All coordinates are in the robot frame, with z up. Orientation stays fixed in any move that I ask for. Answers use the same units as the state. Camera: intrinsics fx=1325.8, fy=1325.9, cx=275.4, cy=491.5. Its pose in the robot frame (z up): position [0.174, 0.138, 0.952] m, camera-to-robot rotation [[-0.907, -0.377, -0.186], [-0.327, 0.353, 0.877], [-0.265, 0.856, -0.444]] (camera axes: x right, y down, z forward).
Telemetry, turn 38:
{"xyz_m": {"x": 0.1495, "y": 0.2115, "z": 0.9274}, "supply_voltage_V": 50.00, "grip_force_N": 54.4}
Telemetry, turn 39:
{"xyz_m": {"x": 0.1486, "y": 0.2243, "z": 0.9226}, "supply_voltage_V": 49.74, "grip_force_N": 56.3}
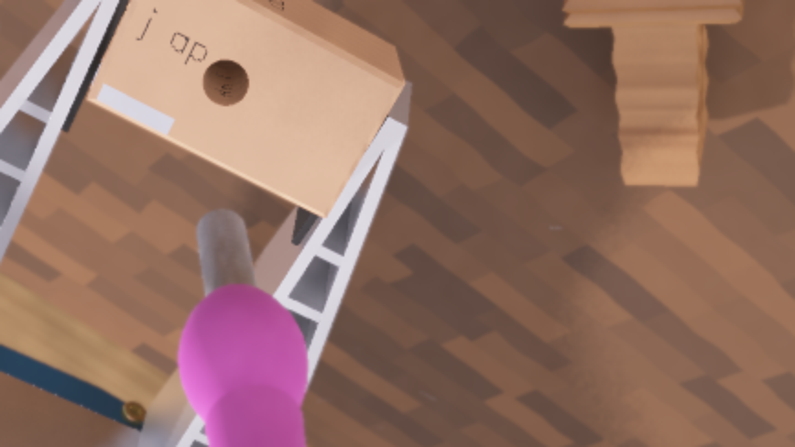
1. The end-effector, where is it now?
{"x": 0.1486, "y": 0.2243, "z": 0.9226}
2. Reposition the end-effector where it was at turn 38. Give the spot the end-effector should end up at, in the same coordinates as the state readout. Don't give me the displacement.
{"x": 0.1495, "y": 0.2115, "z": 0.9274}
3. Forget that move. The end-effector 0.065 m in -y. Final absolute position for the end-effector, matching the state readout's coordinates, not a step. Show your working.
Now at {"x": 0.1486, "y": 0.2243, "z": 0.9226}
Move by {"x": 0.0000, "y": -0.0650, "z": 0.0000}
x: 0.1486 + 0.0000 = 0.1486
y: 0.2243 - 0.0650 = 0.1593
z: 0.9226 + 0.0000 = 0.9226
Answer: {"x": 0.1486, "y": 0.1593, "z": 0.9226}
